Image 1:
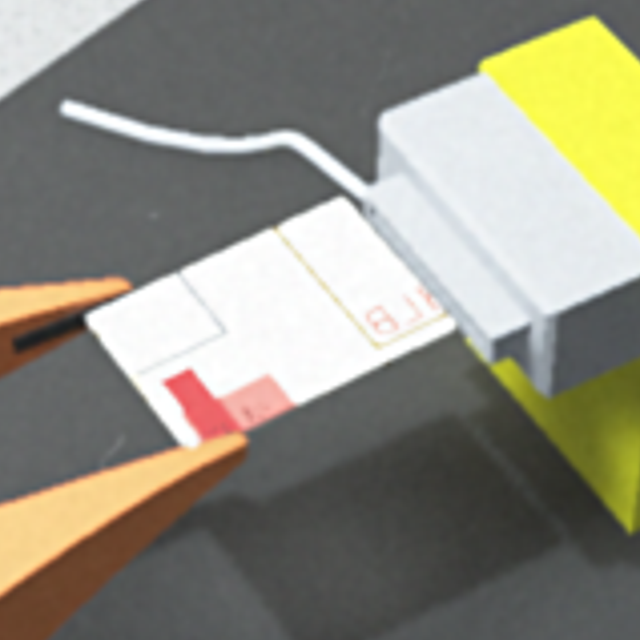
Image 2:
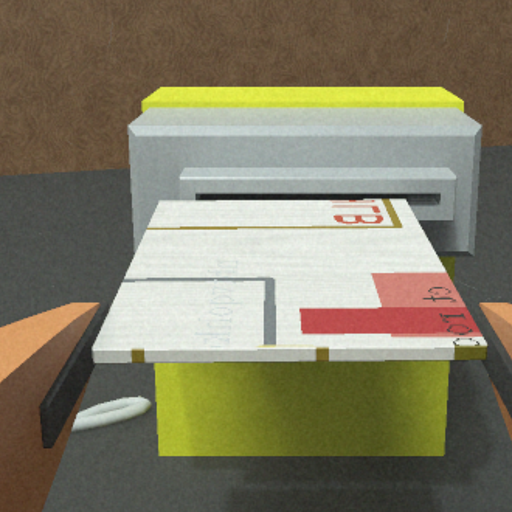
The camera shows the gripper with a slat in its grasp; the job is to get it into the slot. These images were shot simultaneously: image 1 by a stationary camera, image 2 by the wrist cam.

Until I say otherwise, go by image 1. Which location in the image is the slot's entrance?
[426, 276]
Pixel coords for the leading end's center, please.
[398, 263]
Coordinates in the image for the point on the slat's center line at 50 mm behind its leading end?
[213, 351]
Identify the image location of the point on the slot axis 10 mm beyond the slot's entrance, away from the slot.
[389, 292]
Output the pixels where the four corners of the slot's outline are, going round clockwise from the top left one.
[370, 207], [483, 339], [483, 347], [370, 215]
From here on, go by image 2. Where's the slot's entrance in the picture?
[317, 199]
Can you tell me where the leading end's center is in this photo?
[282, 204]
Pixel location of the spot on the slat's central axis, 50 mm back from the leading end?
[287, 297]
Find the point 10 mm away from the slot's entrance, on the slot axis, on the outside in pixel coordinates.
[319, 211]
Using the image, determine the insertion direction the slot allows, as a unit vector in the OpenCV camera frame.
[0.00, -0.28, 0.96]
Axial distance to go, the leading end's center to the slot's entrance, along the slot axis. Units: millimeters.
3.1 mm
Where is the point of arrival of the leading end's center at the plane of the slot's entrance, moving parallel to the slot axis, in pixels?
[283, 201]
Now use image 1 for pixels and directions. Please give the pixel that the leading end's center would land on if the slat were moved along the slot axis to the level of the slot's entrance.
[410, 258]
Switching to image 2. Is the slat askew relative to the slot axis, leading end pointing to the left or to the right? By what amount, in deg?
left, 1°
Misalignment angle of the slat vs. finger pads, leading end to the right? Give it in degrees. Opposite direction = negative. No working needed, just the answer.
-1
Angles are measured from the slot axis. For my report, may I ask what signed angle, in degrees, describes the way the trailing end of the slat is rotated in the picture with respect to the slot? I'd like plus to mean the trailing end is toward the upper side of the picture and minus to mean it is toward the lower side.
-2°
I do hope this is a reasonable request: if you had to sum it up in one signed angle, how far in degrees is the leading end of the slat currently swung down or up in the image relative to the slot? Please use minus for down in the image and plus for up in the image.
+2°
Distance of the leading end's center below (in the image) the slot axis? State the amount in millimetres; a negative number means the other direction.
0.3
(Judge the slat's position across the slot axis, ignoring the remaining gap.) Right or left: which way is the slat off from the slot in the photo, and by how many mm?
Left, 7.0 mm
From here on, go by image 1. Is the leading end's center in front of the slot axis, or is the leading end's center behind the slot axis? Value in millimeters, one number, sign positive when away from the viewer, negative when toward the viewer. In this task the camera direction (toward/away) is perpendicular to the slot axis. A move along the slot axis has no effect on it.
4.7
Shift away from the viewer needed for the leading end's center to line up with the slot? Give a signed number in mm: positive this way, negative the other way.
-4.7
